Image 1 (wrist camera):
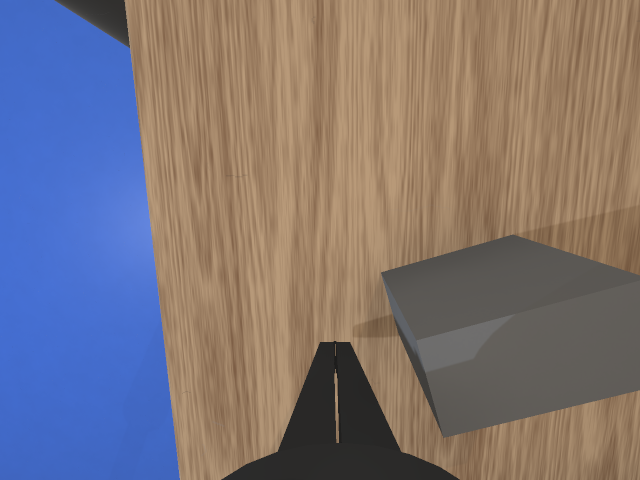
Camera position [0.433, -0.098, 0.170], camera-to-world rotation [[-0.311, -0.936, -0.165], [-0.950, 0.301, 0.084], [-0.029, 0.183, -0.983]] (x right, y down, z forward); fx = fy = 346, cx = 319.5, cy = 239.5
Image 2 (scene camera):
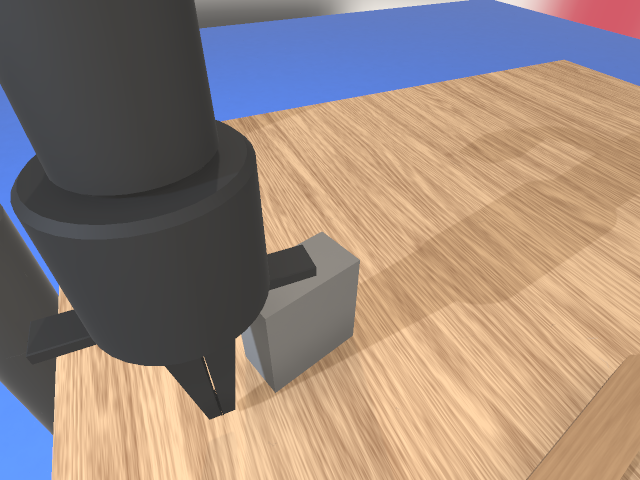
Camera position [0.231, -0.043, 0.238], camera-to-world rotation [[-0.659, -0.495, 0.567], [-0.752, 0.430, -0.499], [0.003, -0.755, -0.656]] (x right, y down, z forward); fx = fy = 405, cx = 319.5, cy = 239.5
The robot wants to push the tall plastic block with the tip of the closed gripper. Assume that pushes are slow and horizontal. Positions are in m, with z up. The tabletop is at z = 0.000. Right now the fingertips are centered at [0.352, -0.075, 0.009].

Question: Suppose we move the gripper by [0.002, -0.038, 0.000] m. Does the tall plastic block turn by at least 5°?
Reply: No.
